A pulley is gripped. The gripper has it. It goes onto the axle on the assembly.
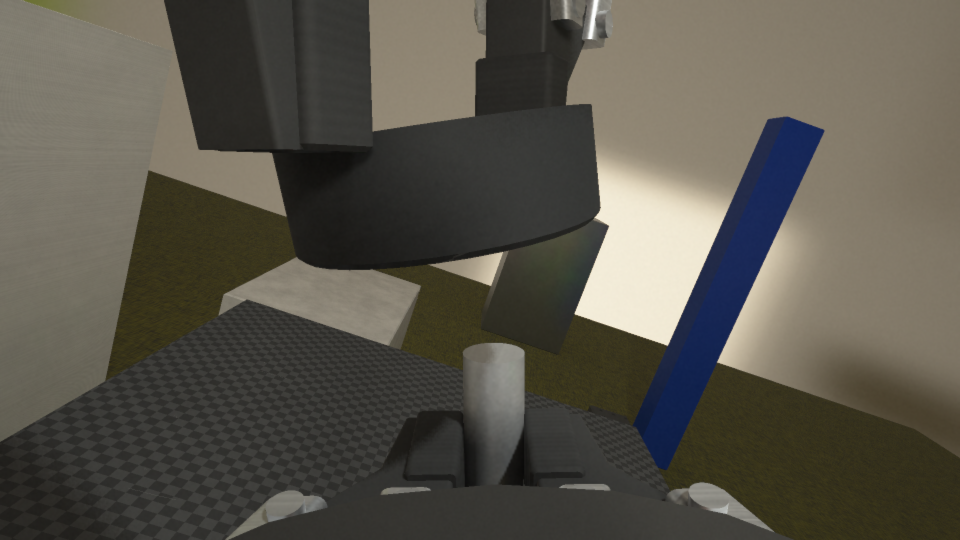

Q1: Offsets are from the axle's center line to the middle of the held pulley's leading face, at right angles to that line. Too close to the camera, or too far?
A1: Too close.

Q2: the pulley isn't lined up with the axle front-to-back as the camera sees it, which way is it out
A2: forward, toward the camera

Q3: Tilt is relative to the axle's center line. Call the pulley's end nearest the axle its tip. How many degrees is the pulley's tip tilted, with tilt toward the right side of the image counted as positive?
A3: 8°

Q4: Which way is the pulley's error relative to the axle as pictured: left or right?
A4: Left

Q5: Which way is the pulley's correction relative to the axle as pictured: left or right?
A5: Right

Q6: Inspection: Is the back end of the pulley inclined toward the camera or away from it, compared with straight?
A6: The back end is inclined 3° toward the camera.

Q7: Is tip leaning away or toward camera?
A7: away
